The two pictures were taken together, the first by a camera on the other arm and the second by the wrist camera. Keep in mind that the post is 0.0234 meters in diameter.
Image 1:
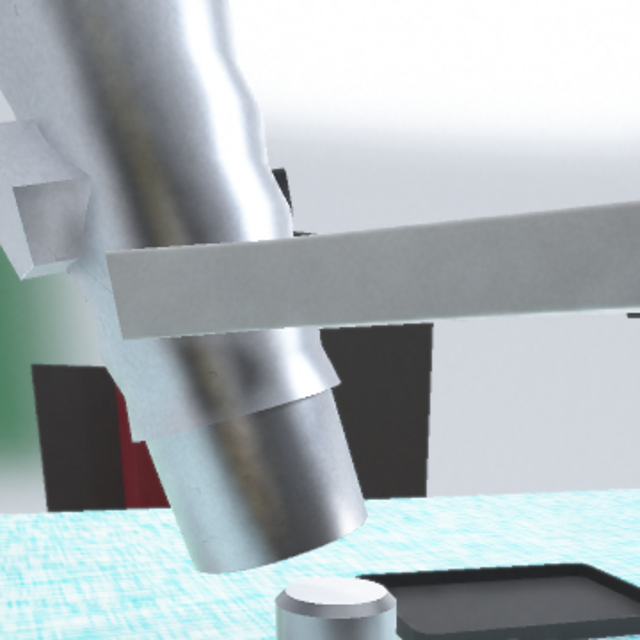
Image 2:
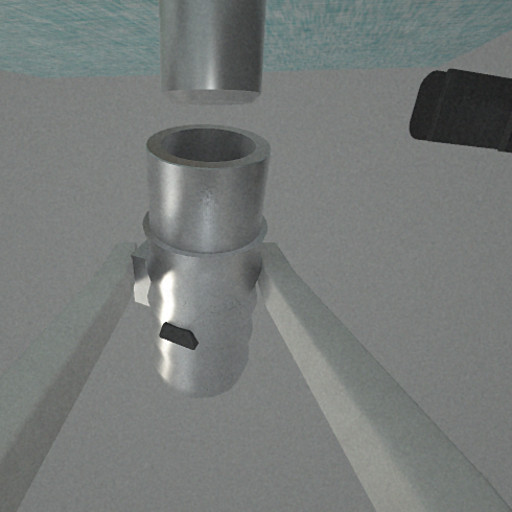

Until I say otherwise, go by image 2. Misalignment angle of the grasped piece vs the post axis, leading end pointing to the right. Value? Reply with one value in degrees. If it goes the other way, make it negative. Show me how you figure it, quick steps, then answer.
Leading end at [208, 143]
50 mm back along its center line: [202, 287]
If it were straight, that would be at [205, 313]
The difference has a component of 3.8 px to the left
At about 3.12 px/mm, that's 3.8 / 3.12 = 1.2 mm
Its back end leans asin(1.2 / 50) = 1° that way, so its leading end points to the right
=> 1
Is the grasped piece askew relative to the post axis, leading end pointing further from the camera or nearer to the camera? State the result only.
Nearer
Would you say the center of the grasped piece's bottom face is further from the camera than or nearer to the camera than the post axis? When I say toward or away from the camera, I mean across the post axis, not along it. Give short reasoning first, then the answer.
Image 2: leading end at [208, 143], post at [210, 102]
Image 1: leading end at [282, 540], post at [336, 590]
Let g be the gap along the axis, d the offset away from image 2's camera, and s the offset to the right in image 2
s ≈ -0.4 mm
In image 2 it looks 10.1 mm out along the axis: 1.0 g + 0.05 d = 10.1
In image 1 it looks -10.0 mm across the axis (right is positive): -0.99 d + 0.12 s = -10.0
Solving: g = 9.6 mm, d = 10.1 mm
=> Further
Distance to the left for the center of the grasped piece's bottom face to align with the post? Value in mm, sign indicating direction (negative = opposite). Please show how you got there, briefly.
Leading end at [208, 143], post at [210, 102]
Gap along the axis ≈ 9.6 mm
Pushed straight on, it lands at [208, 104]
Its miss has a component of 1.6 px to the left
Scale that way ≈ 4.06 px/mm
Offset = 1.6 / 4.06 = 0.4 mm
=> -0.4
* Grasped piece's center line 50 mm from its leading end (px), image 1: [184, 252]
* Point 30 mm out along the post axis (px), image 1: [337, 429]
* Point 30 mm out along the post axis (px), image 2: [208, 227]
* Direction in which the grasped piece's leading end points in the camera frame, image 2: [0.02, -0.82, -0.57]
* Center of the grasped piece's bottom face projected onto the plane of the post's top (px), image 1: [283, 590]
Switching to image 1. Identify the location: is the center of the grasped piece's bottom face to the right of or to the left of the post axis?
Left
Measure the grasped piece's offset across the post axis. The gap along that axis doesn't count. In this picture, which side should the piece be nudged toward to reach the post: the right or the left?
It should be nudged toward the right.
